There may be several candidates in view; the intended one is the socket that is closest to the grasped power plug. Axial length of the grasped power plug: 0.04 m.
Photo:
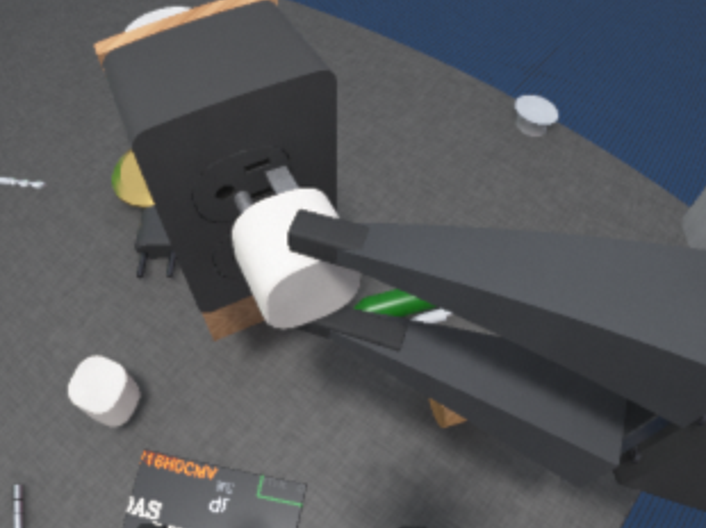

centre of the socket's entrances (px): (243, 186)
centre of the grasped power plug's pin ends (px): (259, 189)
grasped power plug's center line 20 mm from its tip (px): (285, 238)
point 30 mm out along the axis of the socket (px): (282, 259)
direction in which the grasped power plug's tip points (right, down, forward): [-0.42, -0.85, 0.33]
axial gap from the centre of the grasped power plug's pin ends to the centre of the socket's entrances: 3.7 mm
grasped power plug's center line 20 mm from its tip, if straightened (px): (285, 238)
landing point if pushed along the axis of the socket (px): (255, 181)
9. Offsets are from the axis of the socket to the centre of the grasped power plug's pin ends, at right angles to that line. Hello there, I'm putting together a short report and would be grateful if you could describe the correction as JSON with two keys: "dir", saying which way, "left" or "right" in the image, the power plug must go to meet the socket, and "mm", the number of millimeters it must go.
{"dir": "left", "mm": 3.6}
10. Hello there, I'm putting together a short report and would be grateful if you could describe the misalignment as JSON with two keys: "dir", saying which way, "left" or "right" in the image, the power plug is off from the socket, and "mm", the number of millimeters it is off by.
{"dir": "right", "mm": 3.6}
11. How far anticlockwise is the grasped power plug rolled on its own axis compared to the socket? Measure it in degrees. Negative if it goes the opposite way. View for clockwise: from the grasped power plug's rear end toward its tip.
-3
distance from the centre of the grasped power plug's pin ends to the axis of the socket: 3.7 mm
